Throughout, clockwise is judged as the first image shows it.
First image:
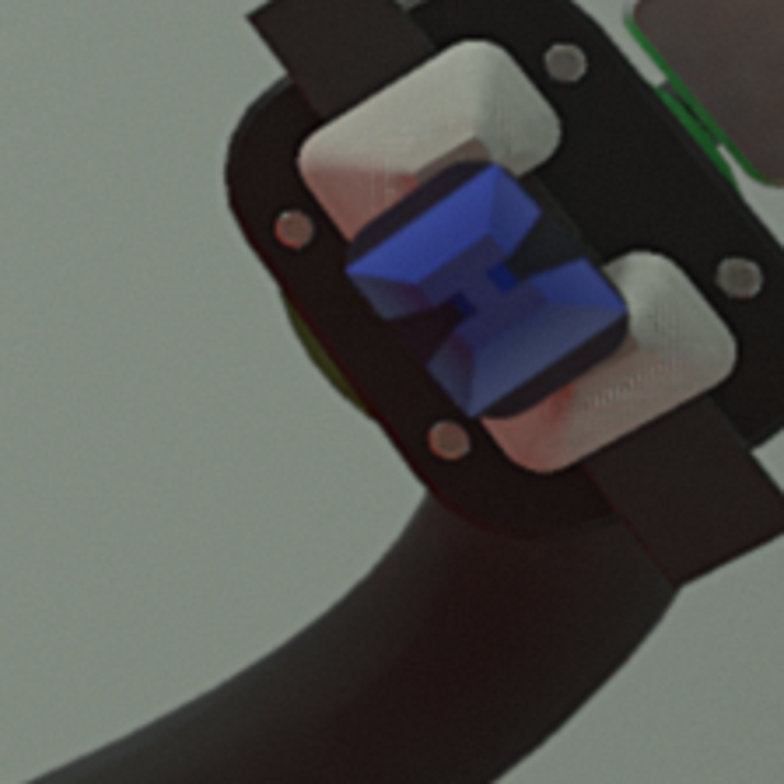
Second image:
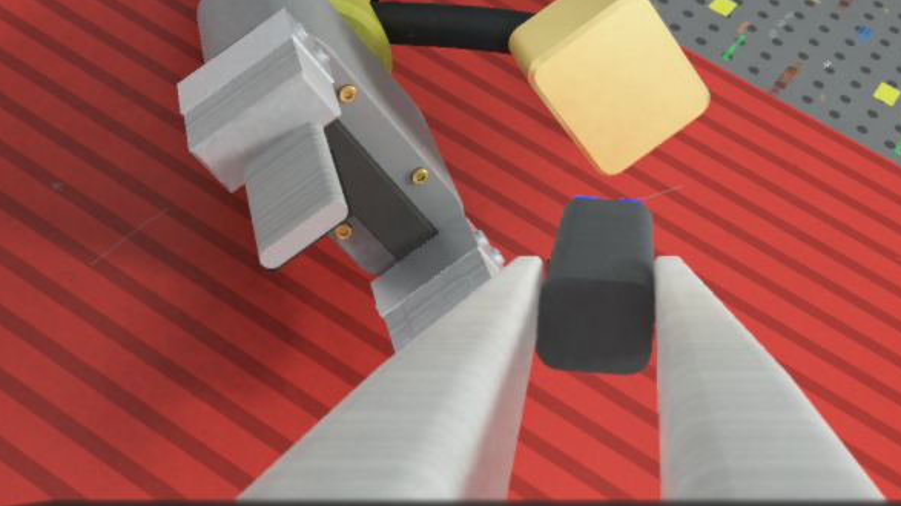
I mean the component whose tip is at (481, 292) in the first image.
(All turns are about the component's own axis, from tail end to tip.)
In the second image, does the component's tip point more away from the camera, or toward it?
away
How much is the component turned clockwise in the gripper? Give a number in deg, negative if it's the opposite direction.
-4
